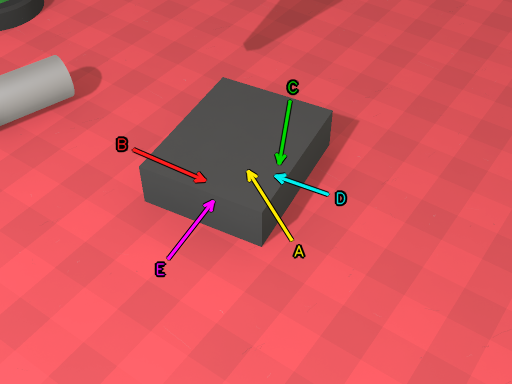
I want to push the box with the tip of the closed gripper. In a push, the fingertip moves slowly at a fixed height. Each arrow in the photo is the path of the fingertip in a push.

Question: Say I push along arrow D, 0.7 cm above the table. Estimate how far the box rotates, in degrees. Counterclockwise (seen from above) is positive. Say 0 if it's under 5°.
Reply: 0
